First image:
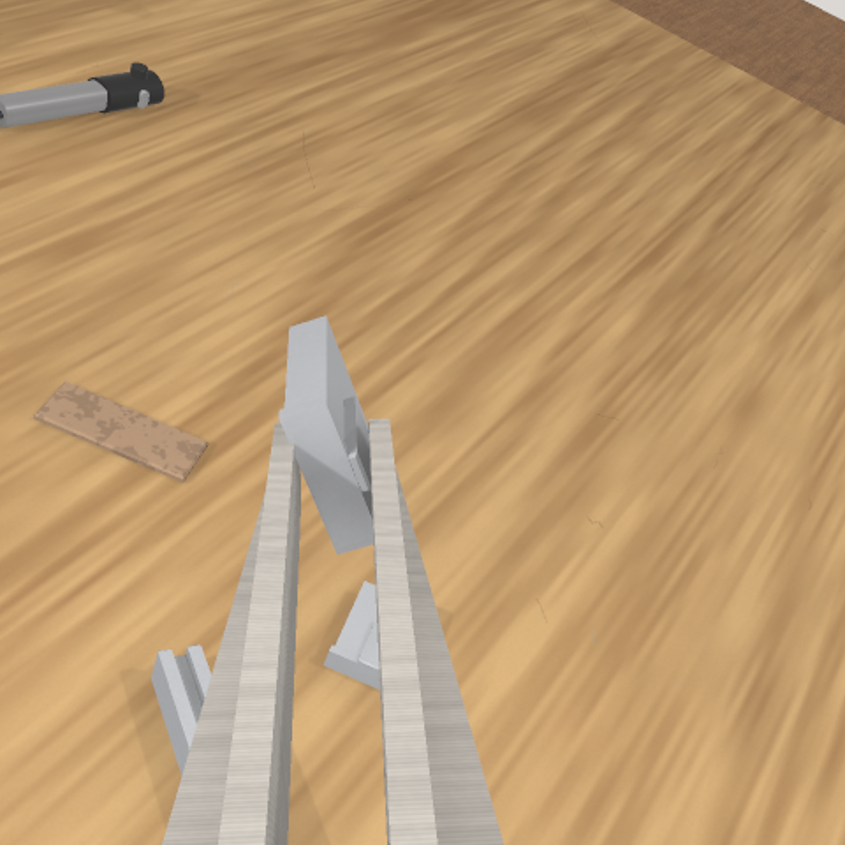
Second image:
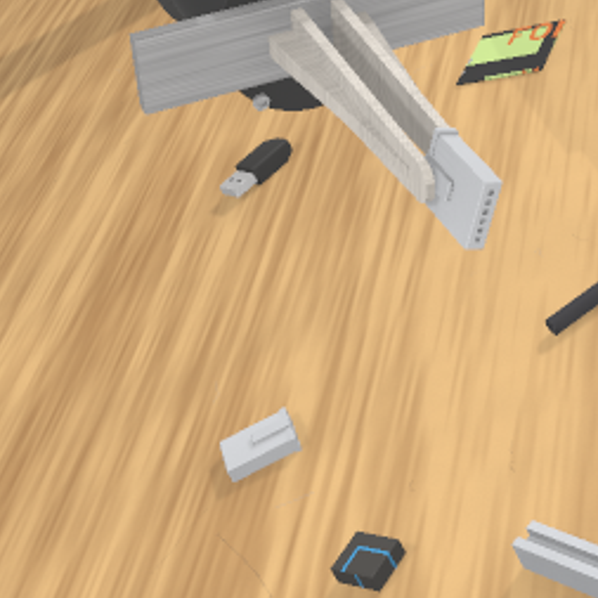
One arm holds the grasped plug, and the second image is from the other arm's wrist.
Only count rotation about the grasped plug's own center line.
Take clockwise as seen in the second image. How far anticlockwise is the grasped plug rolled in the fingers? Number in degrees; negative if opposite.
-16.7

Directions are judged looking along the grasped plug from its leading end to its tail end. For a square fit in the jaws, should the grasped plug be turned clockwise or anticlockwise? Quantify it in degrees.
Anticlockwise, 16.7 degrees

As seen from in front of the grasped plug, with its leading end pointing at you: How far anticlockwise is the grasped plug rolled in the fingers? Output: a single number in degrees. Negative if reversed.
-16.7

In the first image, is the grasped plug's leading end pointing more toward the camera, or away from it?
Away
